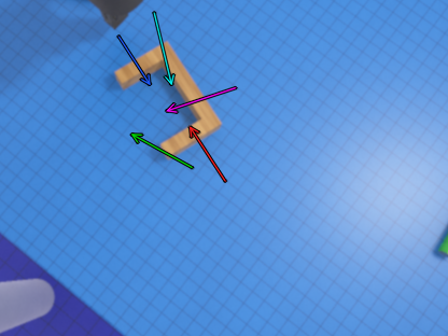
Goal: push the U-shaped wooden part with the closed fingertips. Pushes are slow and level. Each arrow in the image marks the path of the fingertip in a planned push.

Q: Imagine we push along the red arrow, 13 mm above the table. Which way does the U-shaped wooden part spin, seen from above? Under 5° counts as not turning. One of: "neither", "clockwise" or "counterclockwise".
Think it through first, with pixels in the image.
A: The push goes from (225, 181) to (190, 127).
In the image, it goes mostly up.
The center of mass is at (175, 96).
The push's line passes through the center of mass.
Pushing up, through the center of mass, slides it with almost no turn.
Answer: neither
